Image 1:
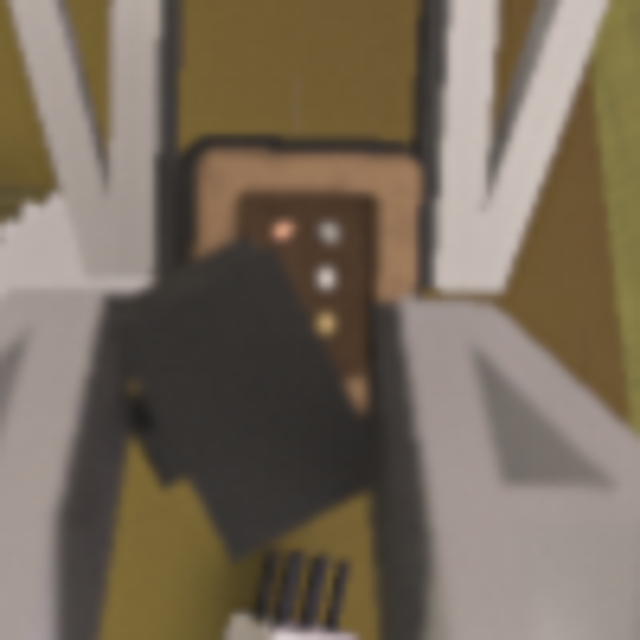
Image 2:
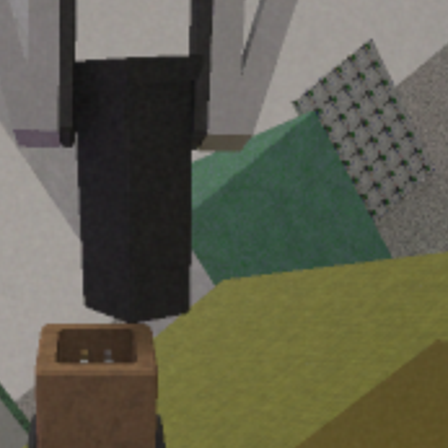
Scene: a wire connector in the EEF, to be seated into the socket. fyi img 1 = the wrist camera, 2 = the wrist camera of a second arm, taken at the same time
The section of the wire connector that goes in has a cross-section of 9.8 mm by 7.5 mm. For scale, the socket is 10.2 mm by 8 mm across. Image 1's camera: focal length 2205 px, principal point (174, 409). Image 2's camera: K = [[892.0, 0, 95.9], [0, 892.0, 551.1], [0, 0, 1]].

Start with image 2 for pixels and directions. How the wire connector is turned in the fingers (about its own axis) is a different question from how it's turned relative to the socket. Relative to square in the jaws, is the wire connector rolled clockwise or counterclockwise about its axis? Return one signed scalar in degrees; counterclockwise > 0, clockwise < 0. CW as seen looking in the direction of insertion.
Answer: 30

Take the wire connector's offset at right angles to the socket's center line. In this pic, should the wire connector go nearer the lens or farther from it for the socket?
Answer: Nearer

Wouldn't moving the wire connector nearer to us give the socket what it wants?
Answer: Yes

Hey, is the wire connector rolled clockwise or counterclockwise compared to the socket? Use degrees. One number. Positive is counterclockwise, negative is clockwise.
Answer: 30

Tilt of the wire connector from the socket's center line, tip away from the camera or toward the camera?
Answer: Toward

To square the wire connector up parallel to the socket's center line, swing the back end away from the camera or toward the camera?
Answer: Toward

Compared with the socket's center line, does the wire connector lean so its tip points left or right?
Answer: Right

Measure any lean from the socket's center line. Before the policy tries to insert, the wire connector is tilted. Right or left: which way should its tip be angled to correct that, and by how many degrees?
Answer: Left, 2 degrees
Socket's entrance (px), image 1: (305, 284)
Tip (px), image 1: (228, 344)
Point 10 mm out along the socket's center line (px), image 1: (314, 285)
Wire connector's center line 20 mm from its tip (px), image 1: (249, 398)
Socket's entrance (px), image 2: (96, 345)
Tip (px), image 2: (136, 310)
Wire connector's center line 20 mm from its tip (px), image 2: (131, 92)
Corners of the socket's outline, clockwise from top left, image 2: (58, 328), (133, 328), (137, 364), (55, 364)
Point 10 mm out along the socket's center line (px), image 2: (96, 244)
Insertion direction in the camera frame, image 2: [0.00, 0.84, 0.55]
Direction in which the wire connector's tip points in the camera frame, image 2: [0.04, 0.88, 0.47]
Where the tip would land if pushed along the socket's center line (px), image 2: (135, 334)
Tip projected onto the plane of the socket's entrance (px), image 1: (227, 342)

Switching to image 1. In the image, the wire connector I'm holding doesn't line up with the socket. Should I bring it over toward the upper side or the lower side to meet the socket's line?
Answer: upper
